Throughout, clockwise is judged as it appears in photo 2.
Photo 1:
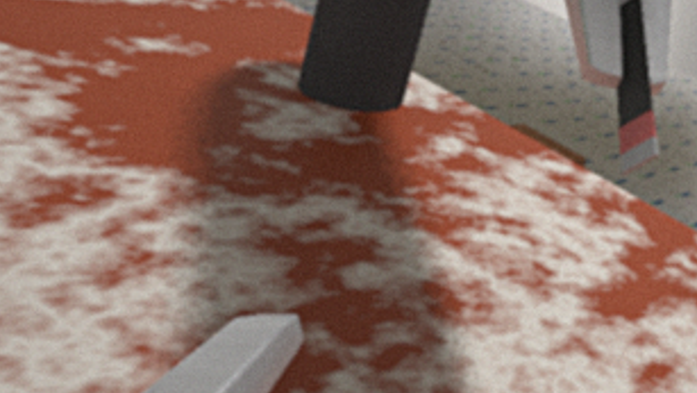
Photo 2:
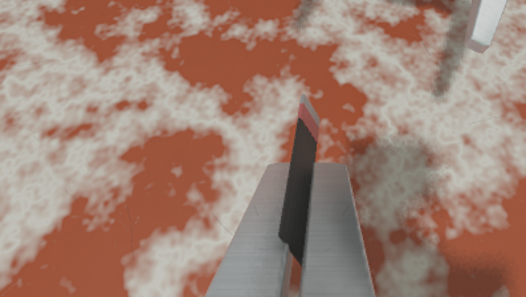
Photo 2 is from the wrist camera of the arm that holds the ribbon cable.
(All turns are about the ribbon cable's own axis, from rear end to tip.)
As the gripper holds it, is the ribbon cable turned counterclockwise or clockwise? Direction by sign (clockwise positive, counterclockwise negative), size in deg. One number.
-27
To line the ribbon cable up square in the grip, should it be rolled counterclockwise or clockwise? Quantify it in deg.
clockwise, 27°
